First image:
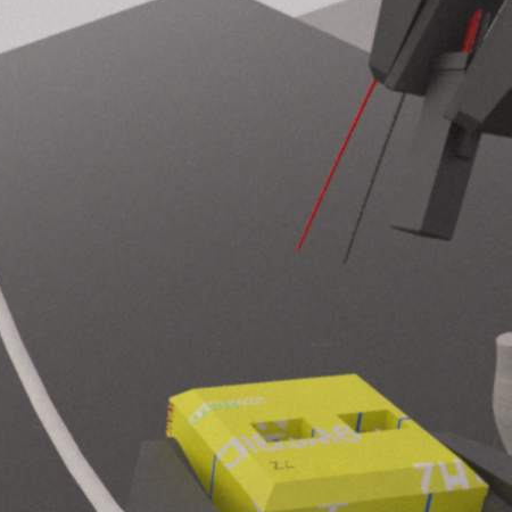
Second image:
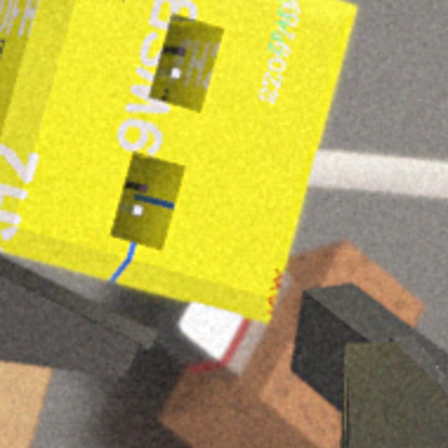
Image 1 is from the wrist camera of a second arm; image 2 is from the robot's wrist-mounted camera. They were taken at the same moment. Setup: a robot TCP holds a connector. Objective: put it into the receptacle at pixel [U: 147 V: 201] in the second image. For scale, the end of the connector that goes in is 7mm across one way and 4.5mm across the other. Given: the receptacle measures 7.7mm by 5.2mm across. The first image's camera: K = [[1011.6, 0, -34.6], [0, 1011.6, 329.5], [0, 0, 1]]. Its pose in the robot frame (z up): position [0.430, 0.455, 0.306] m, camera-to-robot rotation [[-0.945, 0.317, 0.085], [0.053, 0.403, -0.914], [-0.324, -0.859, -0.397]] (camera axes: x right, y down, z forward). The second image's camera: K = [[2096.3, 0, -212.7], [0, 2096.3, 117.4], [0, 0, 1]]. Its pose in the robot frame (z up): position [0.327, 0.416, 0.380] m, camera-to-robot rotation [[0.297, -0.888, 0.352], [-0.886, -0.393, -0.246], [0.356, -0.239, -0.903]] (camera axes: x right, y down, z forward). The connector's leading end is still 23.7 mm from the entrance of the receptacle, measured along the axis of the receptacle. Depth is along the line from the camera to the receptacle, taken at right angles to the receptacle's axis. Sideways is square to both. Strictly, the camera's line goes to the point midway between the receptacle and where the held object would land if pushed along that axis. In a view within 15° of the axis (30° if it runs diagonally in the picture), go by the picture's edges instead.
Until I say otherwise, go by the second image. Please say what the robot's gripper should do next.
Tilt the connector's back end 16 degrees up in the image and 14 degrees towards the camera, pivoting on its tip. Twist it 19 degrees clockwise, as seen from its back end. Shift the connector 5.9 mm up in the image and 5.6 mm towards the camera. Then slide it straight in.
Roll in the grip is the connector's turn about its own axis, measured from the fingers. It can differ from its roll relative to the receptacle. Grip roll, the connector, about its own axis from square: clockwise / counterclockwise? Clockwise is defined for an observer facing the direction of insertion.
Clockwise
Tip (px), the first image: (419, 234)
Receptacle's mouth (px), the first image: (372, 421)
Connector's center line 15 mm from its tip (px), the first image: (452, 119)
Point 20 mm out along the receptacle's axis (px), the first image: (398, 280)
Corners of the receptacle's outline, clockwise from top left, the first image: (335, 414), (388, 409), (410, 428), (356, 433)
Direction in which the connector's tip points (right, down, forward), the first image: [-0.22, 0.97, 0.12]
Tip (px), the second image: (318, 324)
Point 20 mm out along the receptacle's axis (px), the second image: (252, 226)
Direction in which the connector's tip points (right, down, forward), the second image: [-0.37, -0.38, 0.85]
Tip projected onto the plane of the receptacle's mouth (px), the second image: (186, 281)
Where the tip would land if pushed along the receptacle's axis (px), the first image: (389, 397)
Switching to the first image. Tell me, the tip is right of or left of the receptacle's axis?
Right
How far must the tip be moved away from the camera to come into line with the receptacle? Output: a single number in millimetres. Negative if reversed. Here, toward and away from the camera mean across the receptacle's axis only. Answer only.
-8.0
